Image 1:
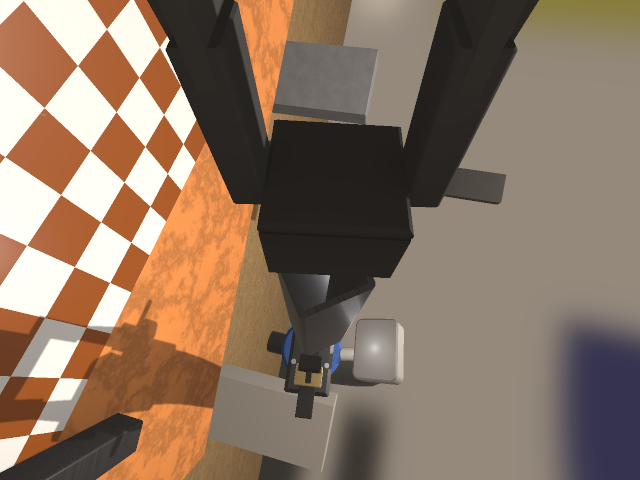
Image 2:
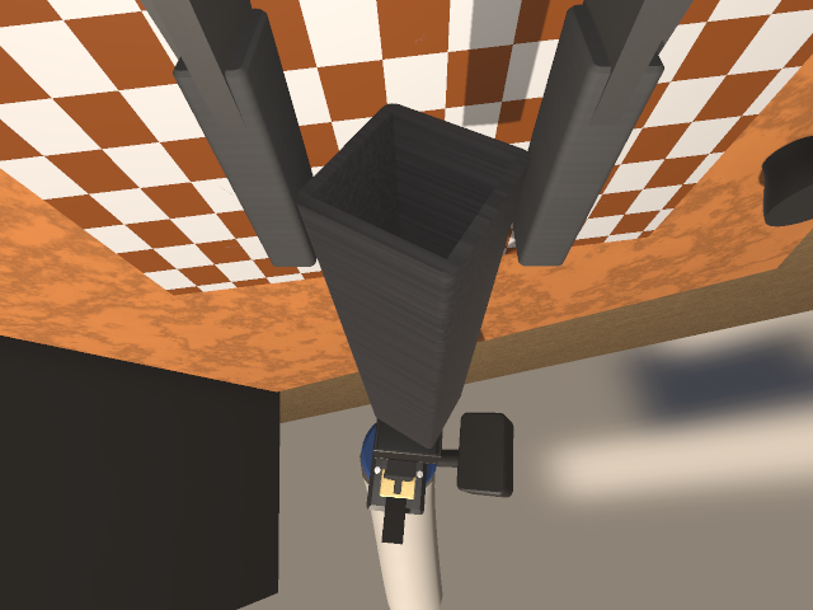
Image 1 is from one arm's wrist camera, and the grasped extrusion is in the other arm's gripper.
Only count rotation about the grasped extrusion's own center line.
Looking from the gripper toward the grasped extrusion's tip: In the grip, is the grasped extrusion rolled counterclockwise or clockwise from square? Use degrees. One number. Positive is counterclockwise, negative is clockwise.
-31
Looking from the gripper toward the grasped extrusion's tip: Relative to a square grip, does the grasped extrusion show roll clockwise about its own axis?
Yes
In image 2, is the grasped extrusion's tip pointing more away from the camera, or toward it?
Away
